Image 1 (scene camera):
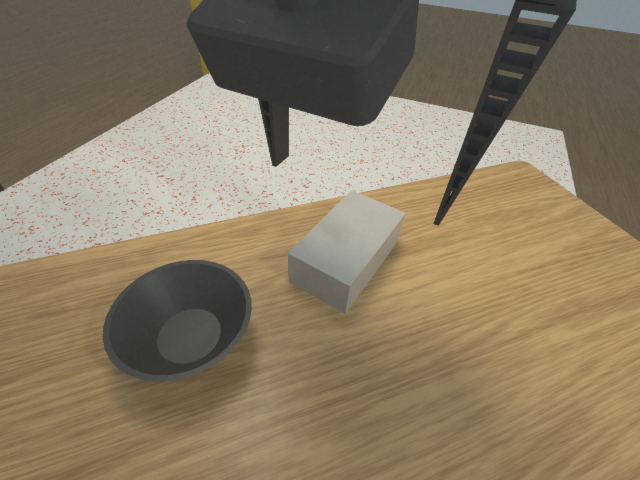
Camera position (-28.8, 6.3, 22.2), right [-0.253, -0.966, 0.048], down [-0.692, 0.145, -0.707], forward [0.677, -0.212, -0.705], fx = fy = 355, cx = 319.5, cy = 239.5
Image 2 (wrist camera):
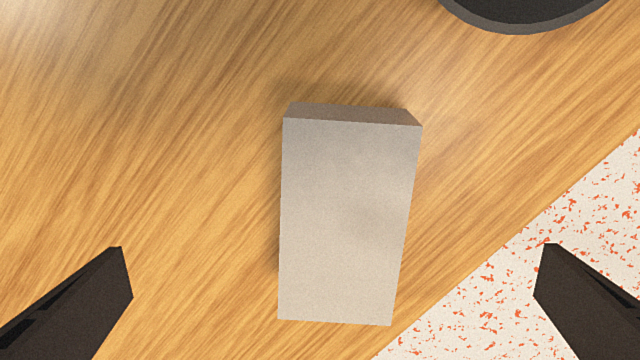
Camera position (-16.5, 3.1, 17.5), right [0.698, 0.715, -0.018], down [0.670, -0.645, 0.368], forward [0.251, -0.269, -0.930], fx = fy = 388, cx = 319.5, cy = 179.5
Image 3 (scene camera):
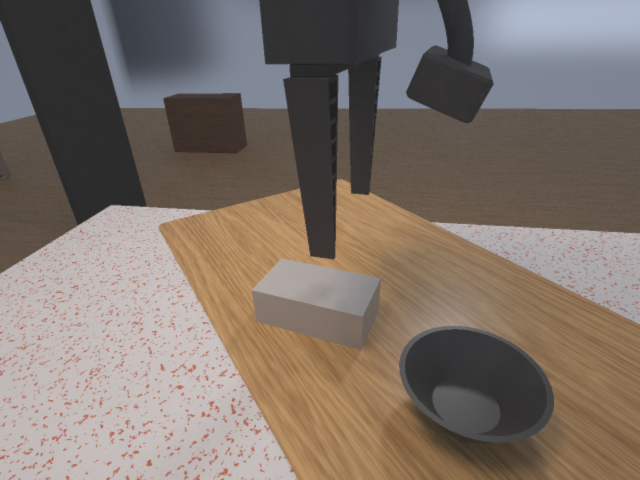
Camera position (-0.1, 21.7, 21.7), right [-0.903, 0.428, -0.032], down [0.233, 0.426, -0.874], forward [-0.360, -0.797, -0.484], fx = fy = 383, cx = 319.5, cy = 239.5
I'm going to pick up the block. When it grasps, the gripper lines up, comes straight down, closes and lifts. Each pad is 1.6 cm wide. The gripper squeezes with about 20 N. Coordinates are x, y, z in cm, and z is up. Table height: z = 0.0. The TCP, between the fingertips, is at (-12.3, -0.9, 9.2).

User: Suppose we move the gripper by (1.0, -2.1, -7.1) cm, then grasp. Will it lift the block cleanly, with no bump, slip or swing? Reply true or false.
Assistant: true
